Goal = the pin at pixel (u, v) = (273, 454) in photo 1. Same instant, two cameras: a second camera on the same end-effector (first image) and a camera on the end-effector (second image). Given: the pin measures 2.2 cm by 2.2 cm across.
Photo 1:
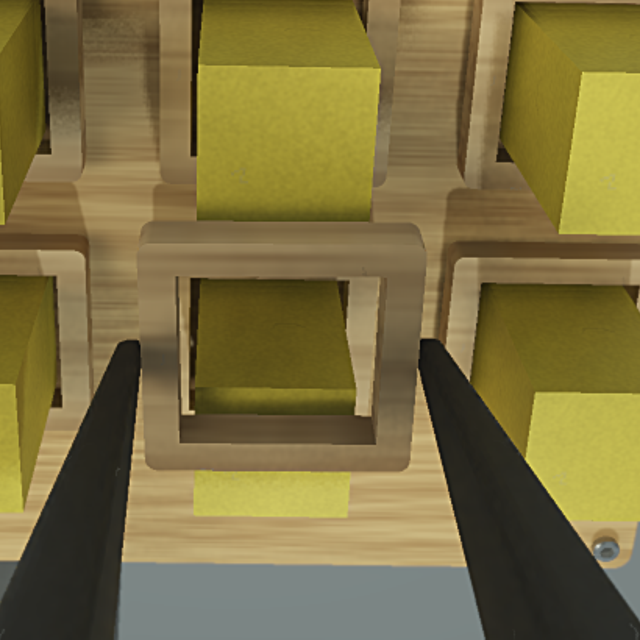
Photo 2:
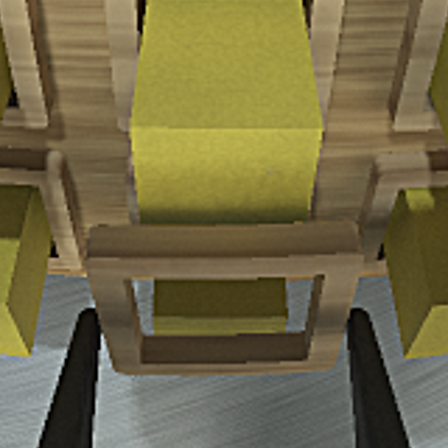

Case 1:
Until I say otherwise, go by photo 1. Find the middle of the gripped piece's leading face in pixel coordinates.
(278, 336)
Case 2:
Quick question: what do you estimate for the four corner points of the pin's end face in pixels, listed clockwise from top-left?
(194, 387), (356, 389), (347, 517), (193, 515)
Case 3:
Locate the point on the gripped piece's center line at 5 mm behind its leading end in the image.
(279, 361)
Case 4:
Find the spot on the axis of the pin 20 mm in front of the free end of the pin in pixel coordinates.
(279, 567)
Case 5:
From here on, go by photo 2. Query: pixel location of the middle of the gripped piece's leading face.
(223, 294)
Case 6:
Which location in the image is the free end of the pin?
(224, 188)
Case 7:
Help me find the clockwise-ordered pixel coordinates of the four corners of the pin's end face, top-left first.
(129, 126), (323, 128), (304, 236), (141, 235)
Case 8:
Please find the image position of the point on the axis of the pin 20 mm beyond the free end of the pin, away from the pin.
(226, 330)
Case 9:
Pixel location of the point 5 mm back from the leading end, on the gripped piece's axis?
(224, 323)
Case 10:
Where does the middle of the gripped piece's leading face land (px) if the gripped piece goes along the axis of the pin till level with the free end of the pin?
(223, 275)
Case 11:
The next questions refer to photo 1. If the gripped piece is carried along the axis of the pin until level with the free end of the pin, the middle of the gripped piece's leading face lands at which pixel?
(276, 322)
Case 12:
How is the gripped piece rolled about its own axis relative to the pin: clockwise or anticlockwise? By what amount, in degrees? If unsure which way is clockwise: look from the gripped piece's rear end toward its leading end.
Anticlockwise, 1 deg
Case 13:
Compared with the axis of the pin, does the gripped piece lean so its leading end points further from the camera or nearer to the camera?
Nearer
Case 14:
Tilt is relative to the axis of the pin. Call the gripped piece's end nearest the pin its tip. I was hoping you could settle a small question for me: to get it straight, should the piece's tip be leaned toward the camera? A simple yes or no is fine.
No
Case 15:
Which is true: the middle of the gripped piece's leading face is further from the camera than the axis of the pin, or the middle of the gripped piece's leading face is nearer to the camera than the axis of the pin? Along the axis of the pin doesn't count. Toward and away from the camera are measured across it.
Nearer
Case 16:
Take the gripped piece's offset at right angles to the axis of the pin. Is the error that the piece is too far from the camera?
No
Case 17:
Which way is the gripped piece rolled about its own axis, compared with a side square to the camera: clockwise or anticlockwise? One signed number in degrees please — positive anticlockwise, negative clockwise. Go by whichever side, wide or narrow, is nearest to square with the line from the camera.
-3
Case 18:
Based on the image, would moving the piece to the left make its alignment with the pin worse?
No
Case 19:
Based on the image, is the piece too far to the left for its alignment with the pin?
No
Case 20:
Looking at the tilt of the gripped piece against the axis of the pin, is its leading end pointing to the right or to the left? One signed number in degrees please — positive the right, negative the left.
1
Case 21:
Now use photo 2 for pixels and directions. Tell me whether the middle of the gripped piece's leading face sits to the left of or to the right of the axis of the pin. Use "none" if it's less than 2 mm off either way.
none
